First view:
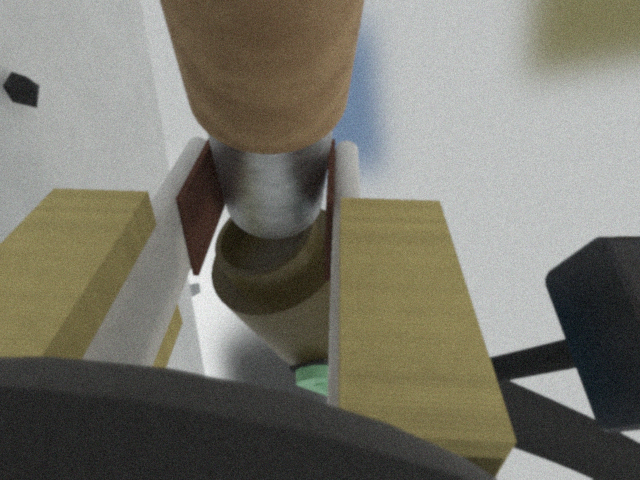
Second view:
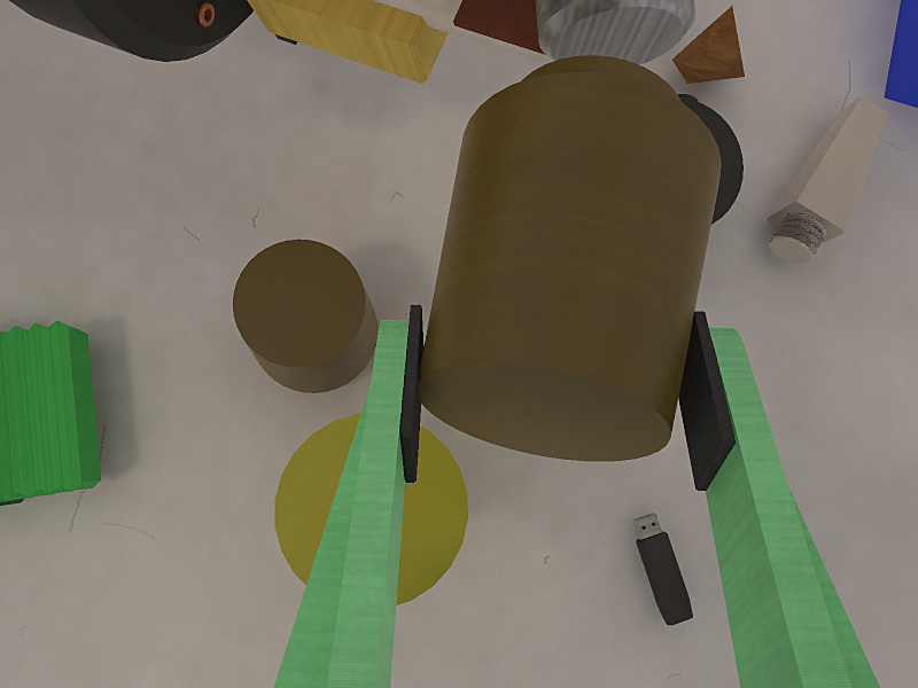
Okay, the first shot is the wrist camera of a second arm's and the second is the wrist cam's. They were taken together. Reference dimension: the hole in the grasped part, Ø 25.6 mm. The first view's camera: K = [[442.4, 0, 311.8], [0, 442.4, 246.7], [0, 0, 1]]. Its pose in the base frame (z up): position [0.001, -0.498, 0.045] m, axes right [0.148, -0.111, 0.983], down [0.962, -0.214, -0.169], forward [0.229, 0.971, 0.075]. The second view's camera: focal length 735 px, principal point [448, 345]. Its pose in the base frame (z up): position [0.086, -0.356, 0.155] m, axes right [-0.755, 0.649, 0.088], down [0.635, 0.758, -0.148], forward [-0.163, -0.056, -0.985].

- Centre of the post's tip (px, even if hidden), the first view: [274, 198]
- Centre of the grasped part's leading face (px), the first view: [262, 232]
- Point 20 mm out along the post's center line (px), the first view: [276, 232]
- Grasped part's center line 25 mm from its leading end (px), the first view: [291, 282]
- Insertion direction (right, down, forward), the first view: [0.05, -0.42, -0.91]
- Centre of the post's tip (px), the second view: [616, 42]
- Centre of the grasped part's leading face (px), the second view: [594, 123]
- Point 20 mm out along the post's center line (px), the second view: [626, 160]
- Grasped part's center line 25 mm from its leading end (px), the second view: [571, 247]
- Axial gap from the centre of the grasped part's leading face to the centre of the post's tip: 12 mm
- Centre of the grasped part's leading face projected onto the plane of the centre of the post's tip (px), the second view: [588, 55]
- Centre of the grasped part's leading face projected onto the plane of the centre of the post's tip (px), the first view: [259, 212]
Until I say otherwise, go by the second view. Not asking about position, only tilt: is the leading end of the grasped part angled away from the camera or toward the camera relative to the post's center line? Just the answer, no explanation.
Away
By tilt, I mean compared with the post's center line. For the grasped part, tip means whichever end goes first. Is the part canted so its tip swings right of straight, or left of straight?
Right
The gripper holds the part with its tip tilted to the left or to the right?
The tip is tilted to the right.
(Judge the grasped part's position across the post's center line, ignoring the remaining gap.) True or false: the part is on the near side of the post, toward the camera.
False
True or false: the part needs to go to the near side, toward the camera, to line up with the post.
True
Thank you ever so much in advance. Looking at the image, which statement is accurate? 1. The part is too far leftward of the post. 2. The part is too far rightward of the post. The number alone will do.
1
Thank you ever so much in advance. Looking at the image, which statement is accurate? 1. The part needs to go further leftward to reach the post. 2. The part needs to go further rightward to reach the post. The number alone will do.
2
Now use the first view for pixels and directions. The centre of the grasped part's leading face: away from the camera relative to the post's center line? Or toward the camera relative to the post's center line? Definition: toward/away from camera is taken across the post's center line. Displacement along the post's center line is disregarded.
Toward
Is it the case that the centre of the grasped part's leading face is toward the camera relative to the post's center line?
Yes
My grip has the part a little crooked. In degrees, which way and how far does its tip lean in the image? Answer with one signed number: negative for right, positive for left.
18°
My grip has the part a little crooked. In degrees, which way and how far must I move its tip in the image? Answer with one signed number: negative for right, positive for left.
-18°
